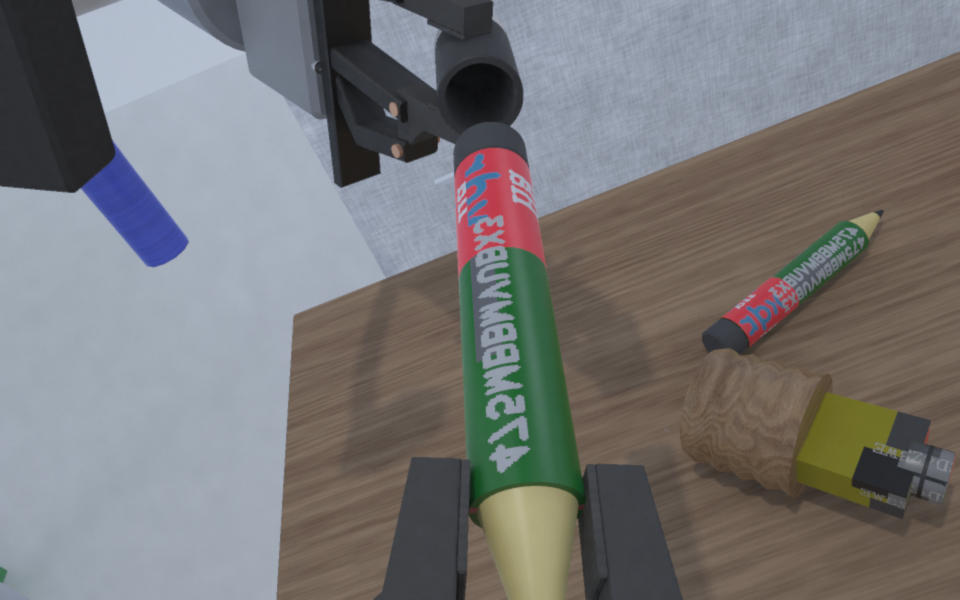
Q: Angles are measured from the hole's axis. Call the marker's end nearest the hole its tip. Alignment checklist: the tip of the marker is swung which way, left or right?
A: right

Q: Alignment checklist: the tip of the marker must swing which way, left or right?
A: left

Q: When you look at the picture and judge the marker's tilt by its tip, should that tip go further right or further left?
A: The tip should go further left.

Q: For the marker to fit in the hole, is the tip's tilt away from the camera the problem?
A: No

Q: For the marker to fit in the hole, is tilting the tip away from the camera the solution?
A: Yes
